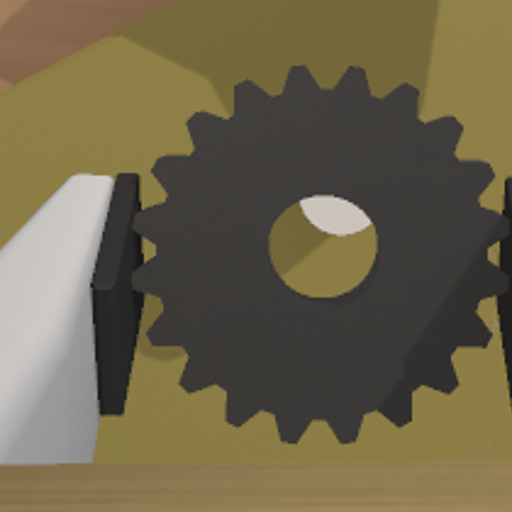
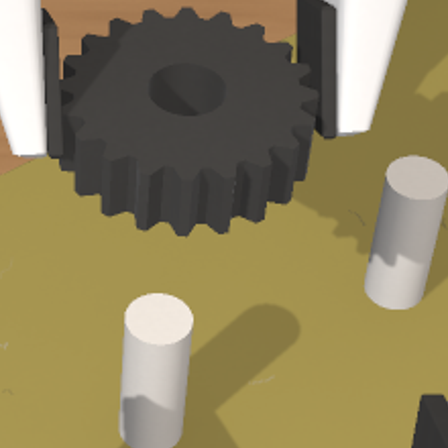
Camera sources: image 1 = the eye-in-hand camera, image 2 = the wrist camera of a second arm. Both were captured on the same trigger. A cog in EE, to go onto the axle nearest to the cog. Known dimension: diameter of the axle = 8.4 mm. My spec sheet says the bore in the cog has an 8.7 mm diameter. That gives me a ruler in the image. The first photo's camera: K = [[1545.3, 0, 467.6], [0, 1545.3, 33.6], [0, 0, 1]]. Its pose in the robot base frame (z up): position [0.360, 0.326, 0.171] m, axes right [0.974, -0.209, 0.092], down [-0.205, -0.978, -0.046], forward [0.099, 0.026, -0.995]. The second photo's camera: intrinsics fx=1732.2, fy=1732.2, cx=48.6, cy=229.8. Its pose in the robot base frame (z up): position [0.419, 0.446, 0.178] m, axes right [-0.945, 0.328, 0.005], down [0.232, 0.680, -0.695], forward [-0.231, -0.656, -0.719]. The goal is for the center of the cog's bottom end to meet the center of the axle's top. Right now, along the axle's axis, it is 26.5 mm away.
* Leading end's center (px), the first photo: (323, 243)
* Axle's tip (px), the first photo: (341, 192)
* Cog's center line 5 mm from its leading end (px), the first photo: (323, 249)
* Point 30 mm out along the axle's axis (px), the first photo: (345, 213)
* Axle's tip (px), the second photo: (159, 318)
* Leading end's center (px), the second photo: (182, 145)
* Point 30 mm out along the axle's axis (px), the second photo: (172, 139)
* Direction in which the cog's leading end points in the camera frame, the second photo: [-0.01, 0.70, 0.72]
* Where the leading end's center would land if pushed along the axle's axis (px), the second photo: (169, 301)
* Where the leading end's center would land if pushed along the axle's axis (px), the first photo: (323, 219)
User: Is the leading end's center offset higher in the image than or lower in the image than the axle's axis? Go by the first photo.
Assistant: Lower
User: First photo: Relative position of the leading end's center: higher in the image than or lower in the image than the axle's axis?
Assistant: Lower
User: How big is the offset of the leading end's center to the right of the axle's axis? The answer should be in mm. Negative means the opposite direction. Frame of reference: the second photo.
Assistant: 1.1
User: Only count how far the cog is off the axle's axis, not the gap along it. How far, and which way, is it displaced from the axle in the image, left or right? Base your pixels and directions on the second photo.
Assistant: 1.1 mm right
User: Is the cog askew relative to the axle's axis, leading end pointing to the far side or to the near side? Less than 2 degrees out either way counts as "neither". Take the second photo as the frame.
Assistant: neither
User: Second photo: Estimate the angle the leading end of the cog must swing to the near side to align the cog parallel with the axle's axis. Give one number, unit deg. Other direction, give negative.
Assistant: 0
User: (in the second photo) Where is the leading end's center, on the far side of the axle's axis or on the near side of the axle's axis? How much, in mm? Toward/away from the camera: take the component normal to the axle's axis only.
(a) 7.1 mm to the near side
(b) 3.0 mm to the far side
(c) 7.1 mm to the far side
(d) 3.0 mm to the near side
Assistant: b
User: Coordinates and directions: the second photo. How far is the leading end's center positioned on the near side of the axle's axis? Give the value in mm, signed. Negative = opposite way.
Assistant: -3.0
